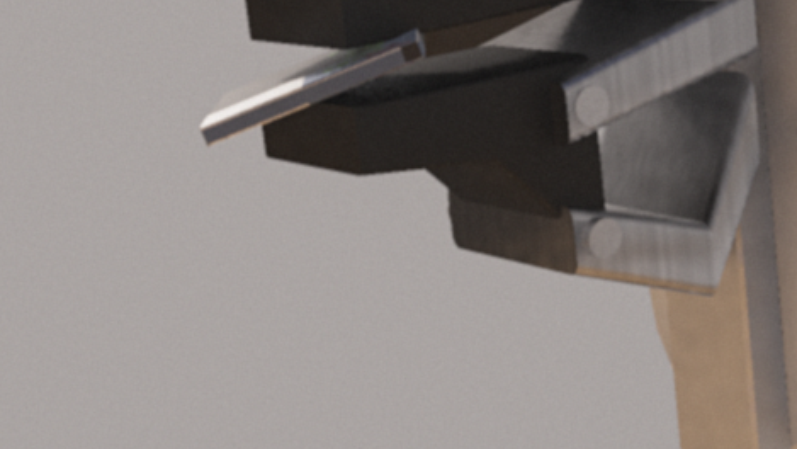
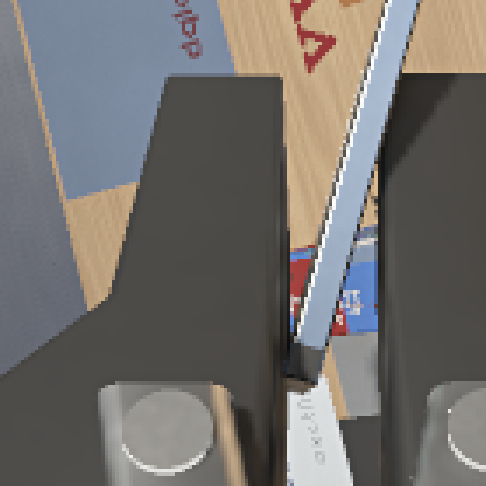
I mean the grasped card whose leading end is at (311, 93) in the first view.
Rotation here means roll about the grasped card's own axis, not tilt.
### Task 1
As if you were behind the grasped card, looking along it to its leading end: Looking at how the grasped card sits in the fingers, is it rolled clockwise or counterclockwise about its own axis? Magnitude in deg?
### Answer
15.4° clockwise
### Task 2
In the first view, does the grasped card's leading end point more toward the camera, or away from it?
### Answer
Toward
